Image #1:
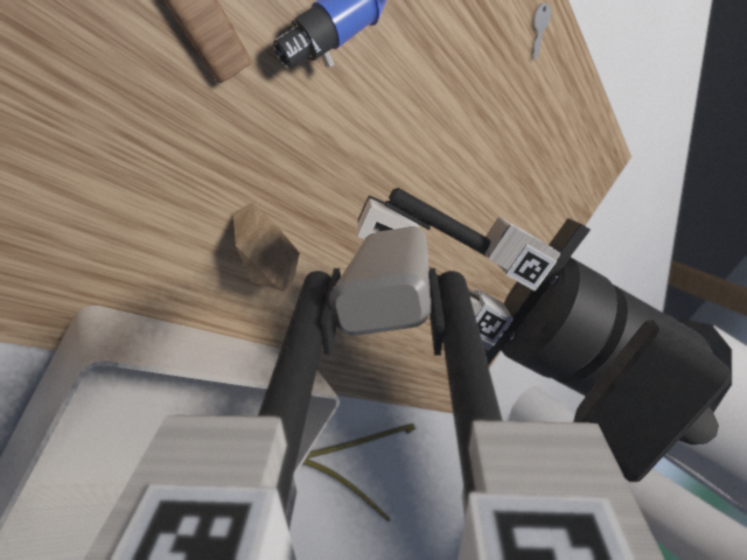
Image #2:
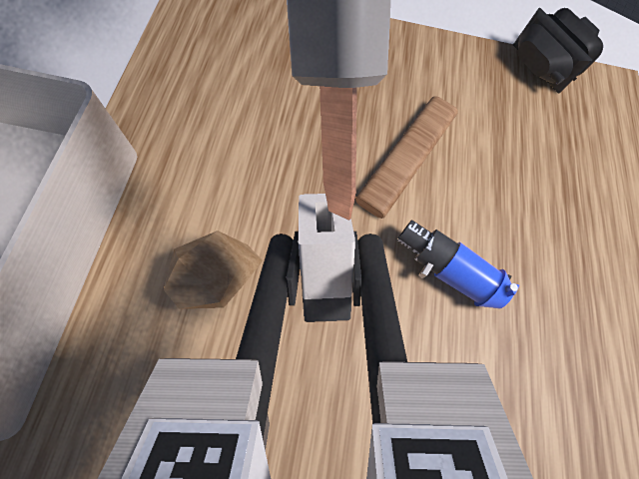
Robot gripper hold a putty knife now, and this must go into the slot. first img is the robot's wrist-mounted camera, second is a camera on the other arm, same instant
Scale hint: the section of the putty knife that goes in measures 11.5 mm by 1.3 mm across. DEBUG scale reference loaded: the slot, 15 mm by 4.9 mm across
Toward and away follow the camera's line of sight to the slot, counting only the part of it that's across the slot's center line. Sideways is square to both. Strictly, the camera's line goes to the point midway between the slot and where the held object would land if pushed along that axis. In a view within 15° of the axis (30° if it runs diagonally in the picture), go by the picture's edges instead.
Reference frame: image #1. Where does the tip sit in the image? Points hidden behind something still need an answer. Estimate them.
(400, 229)
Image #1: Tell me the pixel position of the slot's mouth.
(389, 232)
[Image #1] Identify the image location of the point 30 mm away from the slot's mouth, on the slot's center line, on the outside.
(395, 253)
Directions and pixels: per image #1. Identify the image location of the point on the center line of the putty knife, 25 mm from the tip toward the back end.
(396, 241)
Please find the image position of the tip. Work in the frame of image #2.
(339, 215)
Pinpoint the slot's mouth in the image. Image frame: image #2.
(324, 216)
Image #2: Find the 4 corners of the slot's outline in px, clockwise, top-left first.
(315, 202), (331, 201), (335, 231), (316, 232)
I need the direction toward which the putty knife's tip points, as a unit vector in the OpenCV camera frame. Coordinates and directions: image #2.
[0.04, 0.88, 0.48]
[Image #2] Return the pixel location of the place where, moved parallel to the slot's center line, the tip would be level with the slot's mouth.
(339, 222)
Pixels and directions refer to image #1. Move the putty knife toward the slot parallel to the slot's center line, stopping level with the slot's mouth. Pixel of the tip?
(399, 227)
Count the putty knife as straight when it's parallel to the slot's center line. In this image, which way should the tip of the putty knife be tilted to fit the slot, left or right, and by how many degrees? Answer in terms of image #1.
Left, 8 degrees
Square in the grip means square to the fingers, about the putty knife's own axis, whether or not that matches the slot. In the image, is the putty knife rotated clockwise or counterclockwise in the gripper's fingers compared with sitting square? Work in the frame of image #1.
counterclockwise
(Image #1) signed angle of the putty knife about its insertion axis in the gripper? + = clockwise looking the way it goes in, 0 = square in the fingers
-11°
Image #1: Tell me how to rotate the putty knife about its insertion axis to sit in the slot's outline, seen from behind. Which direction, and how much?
Clockwise, 36 degrees
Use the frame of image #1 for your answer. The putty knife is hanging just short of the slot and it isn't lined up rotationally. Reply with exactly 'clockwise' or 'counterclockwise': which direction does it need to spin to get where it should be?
clockwise
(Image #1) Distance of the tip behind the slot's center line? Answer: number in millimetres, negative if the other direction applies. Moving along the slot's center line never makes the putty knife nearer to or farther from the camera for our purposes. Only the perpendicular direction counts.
-0.4
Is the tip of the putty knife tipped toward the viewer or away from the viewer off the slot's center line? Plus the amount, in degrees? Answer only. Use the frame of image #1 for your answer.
away, 6°
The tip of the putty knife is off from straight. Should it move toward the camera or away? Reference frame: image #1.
toward
